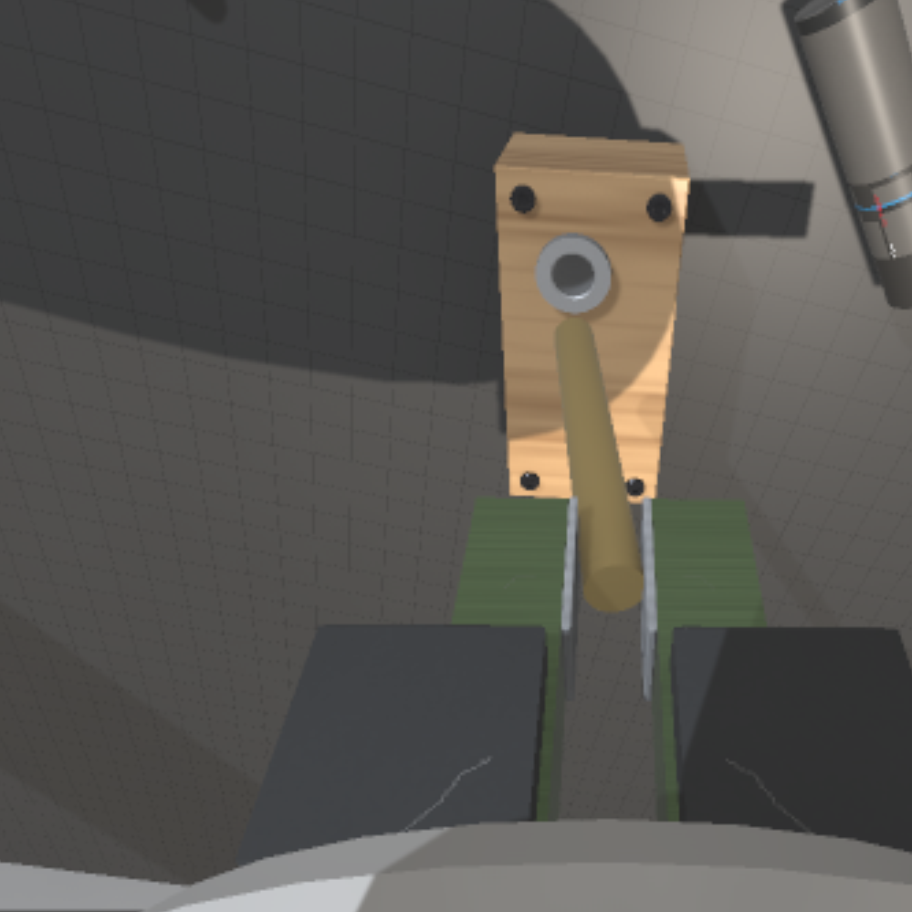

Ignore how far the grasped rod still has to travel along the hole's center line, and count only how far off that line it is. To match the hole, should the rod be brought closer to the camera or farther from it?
Closer
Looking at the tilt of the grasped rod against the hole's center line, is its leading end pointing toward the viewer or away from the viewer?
away
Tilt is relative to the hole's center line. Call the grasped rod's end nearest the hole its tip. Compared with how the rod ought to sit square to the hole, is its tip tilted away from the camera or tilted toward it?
Away from the camera
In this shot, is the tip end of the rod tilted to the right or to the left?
It's tilted to the left.
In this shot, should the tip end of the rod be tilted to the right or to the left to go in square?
It should be tilted to the right.
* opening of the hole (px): [573, 276]
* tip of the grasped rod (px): [573, 336]
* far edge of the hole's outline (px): [569, 296]
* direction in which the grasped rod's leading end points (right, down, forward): [-0.11, -0.63, 0.76]
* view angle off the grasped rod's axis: 24.3 degrees
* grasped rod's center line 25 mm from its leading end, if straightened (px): [563, 401]
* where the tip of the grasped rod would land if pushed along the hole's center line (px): [580, 296]
